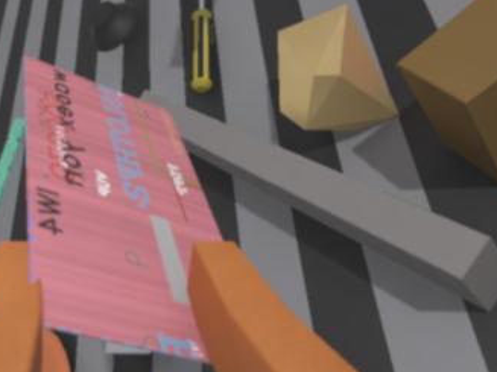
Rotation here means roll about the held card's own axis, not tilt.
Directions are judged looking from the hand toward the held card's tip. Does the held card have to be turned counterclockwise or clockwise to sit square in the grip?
counterclockwise
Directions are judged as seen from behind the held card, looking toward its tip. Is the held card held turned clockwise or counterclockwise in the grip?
clockwise
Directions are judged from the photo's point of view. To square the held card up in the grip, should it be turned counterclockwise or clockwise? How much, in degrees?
25.1° counterclockwise
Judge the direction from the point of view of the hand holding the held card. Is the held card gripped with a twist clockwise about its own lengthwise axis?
yes
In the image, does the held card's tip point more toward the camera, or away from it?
away
